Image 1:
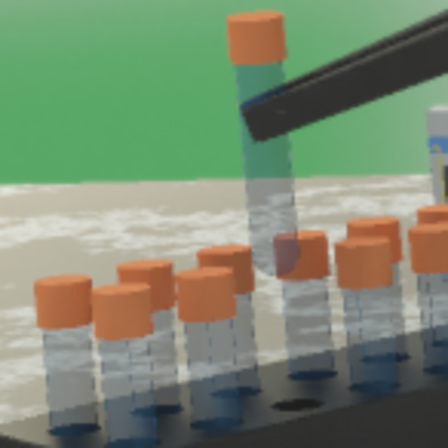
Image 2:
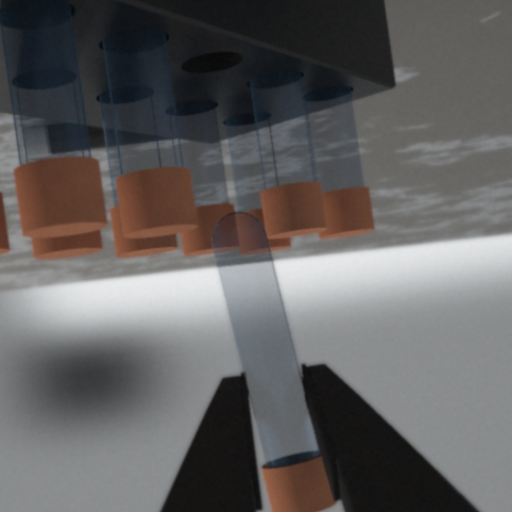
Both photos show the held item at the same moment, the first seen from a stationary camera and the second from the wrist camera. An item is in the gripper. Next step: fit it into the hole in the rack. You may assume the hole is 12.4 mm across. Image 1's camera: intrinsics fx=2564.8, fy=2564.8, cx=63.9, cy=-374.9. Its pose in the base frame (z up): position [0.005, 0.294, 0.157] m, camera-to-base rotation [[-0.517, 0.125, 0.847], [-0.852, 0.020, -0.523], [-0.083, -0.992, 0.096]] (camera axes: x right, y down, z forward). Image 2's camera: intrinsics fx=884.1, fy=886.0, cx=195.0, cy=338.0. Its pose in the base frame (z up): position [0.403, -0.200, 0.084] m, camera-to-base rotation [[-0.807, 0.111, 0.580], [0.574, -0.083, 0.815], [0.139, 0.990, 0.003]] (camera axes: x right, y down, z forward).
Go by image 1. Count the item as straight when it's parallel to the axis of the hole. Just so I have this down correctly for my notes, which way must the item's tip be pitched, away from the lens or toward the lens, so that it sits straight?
Toward

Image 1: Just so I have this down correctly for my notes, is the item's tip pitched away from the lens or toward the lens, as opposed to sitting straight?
Away

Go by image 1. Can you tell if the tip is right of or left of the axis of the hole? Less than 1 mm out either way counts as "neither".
left
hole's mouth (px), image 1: [297, 404]
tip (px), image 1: [277, 275]
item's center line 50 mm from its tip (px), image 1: [258, 58]
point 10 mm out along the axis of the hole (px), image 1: [293, 360]
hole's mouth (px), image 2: [212, 62]
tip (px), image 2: [232, 213]
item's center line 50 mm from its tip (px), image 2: [293, 460]
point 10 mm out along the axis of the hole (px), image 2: [219, 113]
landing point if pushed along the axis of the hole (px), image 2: [212, 65]
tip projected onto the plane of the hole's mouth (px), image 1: [288, 405]

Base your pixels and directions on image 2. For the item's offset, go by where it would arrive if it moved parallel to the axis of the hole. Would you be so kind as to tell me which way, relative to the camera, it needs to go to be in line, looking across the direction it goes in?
Toward the camera

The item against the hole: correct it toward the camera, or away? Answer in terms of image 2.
toward the camera
